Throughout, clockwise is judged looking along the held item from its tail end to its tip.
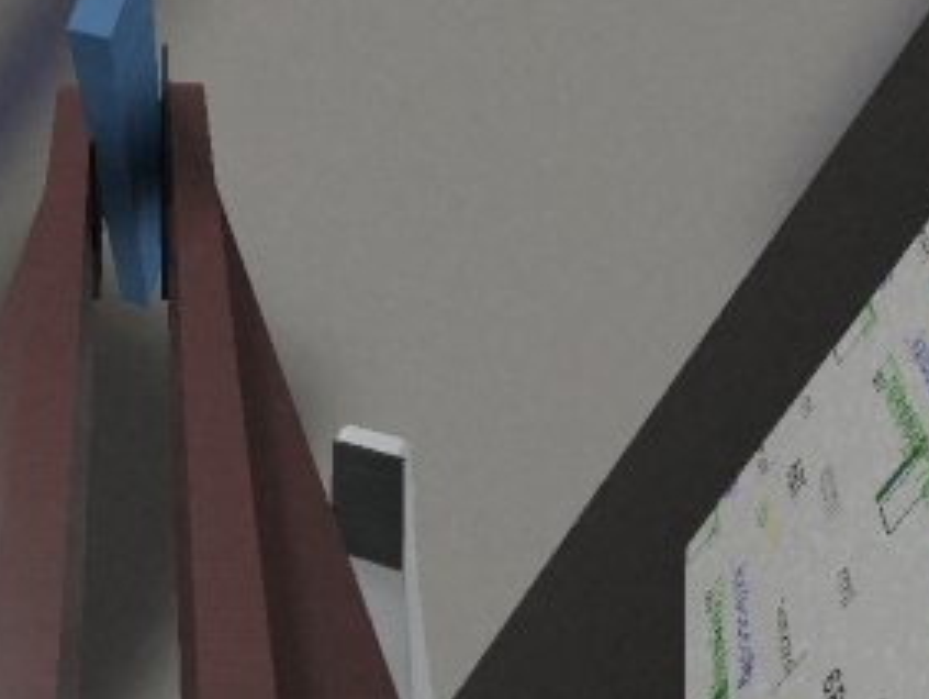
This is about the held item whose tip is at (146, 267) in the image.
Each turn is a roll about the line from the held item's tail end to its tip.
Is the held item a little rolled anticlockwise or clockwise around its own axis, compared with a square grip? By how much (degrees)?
Clockwise, 18°
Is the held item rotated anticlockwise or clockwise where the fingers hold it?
Clockwise
